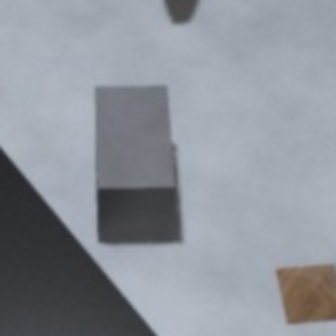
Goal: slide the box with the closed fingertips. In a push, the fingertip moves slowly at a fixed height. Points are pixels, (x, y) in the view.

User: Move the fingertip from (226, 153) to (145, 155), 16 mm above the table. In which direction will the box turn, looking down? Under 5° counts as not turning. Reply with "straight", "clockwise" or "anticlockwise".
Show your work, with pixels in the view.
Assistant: In the view, it goes mostly left.
The center of mass is at (131, 166). Projected to the push's height, it's at (130, 180).
The push's line passes above the center of mass.
Pushing left, above the center of mass, turns it counterclockwise.
Answer: anticlockwise
